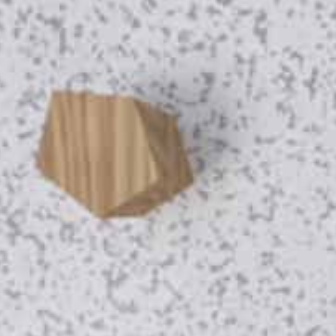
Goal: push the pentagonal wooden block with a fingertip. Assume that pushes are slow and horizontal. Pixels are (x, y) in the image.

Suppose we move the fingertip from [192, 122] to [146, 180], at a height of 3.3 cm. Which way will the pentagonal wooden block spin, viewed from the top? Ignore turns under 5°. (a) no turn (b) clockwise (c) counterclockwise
b
